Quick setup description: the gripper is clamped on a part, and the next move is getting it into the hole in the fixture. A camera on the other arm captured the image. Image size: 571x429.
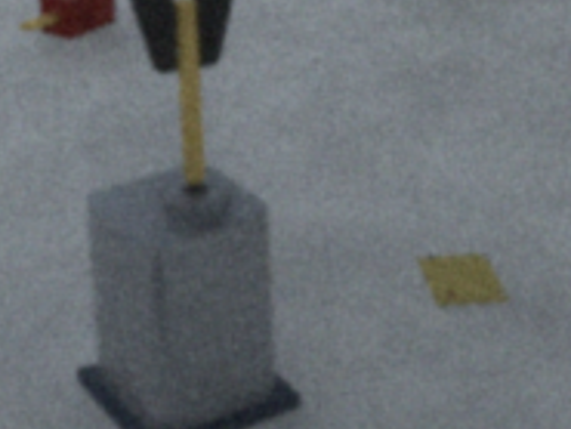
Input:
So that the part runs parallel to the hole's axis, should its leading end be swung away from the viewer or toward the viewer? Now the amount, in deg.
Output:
0 degrees
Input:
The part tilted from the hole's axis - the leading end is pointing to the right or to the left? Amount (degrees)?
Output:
0 degrees
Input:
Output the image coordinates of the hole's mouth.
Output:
[195, 189]
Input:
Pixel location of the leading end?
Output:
[195, 183]
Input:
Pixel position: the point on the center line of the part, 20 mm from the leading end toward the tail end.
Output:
[190, 95]
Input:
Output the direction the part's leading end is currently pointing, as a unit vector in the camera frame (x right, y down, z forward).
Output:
[0.05, 0.97, 0.24]
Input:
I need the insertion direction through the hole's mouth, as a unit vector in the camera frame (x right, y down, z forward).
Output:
[0.05, 0.97, 0.24]
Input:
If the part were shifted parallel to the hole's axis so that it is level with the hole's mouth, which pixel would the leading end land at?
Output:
[195, 189]
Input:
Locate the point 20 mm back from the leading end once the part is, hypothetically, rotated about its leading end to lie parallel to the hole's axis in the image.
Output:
[190, 95]
